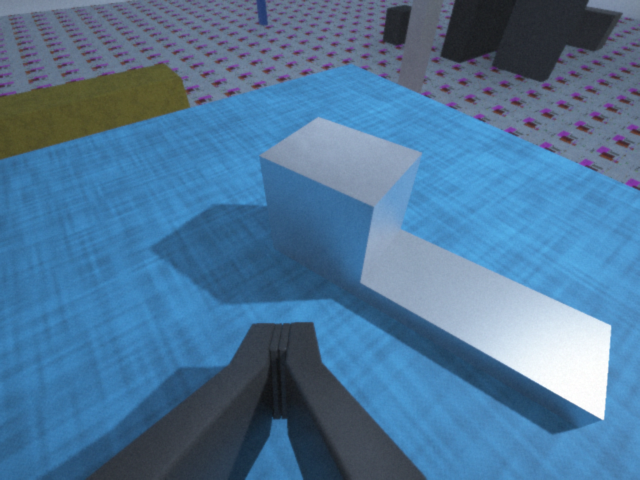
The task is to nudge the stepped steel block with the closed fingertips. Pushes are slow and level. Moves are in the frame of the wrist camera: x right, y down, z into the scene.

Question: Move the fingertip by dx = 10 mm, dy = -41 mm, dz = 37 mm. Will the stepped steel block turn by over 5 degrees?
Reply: Yes.

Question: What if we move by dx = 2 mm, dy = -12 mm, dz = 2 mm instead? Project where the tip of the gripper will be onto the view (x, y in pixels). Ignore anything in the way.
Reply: (290, 317)

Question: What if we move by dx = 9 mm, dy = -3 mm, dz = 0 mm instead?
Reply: (311, 345)
